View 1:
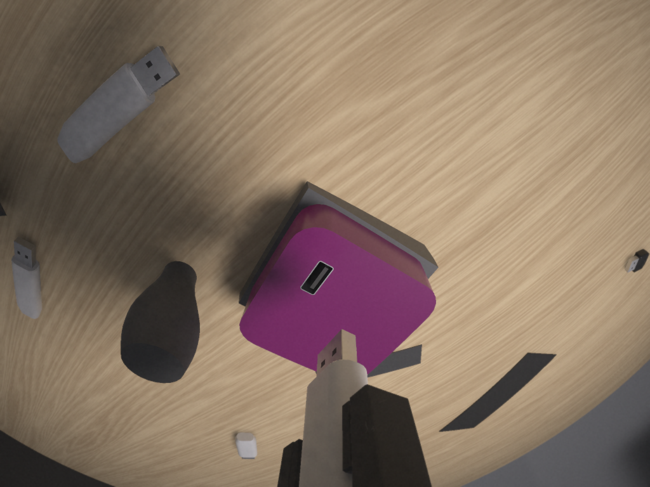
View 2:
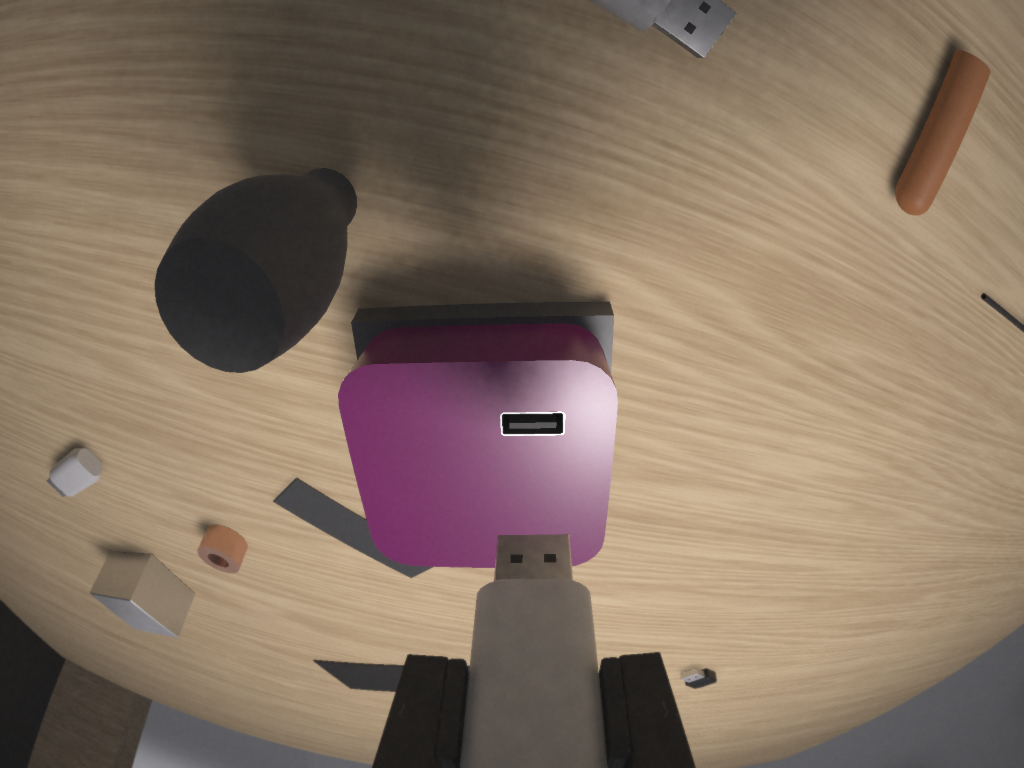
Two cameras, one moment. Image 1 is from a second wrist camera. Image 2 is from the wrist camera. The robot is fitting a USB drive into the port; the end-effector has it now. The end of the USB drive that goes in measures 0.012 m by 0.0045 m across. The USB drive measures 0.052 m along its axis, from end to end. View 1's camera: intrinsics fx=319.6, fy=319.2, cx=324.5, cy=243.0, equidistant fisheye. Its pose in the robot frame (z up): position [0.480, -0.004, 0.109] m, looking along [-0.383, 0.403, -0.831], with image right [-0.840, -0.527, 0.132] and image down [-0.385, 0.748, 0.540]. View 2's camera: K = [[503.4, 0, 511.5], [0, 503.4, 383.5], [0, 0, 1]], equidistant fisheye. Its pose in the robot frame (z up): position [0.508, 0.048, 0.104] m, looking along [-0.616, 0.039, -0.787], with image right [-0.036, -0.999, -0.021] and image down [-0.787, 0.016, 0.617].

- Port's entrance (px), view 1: (316, 278)
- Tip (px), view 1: (336, 345)
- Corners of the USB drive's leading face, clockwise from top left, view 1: (341, 328), (356, 334), (331, 360), (317, 354)
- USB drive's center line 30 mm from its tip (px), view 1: (335, 445)
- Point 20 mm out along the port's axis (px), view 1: (313, 318)
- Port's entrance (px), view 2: (532, 423)
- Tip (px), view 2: (533, 543)
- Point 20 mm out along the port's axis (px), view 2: (533, 486)
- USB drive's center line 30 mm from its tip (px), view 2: (533, 702)
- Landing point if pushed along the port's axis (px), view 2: (532, 454)
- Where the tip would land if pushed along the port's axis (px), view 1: (336, 289)
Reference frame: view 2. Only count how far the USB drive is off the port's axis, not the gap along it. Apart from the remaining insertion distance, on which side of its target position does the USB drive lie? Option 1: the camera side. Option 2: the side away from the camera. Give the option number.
2
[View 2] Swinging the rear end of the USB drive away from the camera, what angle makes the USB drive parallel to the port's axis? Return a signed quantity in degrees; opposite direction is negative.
0
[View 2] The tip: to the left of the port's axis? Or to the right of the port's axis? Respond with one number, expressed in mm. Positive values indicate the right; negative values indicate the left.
0
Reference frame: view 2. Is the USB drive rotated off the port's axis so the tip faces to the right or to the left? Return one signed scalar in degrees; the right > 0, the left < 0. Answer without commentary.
0
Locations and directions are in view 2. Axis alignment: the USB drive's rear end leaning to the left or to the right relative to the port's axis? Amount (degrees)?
0 deg
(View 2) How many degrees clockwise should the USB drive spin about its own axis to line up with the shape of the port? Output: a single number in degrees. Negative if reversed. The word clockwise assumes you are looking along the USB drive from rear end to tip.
0
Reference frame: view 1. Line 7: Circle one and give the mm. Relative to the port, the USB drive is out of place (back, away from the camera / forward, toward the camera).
Back, away from the camera, 4 mm
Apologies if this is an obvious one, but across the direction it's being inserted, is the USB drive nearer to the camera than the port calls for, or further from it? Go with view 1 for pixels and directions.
further
